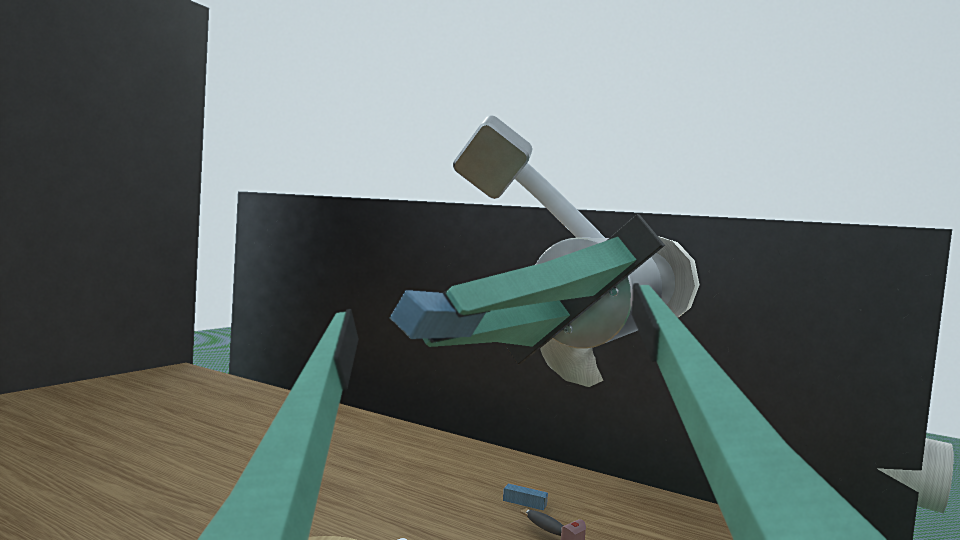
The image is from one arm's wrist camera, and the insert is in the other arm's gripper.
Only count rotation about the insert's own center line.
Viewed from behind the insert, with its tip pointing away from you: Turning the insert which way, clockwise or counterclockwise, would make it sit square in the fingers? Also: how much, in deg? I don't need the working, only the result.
17.4° counterclockwise
